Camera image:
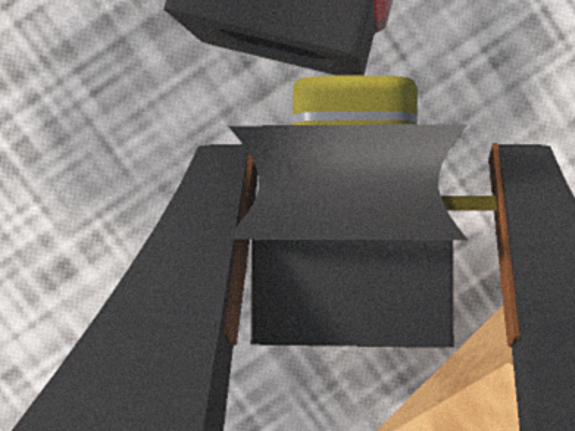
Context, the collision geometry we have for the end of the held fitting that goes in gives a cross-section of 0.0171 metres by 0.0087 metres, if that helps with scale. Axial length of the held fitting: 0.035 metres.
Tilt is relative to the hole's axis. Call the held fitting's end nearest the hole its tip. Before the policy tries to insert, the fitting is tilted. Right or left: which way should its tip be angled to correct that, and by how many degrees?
Right, 14 degrees
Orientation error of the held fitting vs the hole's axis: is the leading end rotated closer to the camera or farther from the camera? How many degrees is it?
farther, 3 degrees
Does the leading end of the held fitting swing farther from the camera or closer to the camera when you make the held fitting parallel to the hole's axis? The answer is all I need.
closer
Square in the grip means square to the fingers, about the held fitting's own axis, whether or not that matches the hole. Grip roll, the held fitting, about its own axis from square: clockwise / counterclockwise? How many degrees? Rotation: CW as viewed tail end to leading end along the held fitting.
counterclockwise, 2 degrees
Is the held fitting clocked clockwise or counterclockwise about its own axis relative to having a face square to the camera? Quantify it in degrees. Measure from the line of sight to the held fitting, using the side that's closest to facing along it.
counterclockwise, 5 degrees
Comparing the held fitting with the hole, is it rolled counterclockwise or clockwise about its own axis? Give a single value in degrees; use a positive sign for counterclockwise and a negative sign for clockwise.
2
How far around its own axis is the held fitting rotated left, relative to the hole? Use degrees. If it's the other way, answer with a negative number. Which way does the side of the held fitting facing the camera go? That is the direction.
2
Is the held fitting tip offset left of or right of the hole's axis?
right
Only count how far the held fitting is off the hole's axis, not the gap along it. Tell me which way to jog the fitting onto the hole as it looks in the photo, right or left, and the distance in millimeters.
Left, 13 millimeters
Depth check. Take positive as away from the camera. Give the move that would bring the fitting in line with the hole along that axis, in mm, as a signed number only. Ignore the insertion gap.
+10
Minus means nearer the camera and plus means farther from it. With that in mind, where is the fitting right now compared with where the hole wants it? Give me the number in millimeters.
-10 mm
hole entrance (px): (271, 48)
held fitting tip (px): (354, 81)
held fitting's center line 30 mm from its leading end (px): (354, 303)
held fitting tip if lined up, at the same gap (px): (266, 69)
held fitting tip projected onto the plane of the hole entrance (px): (360, 58)
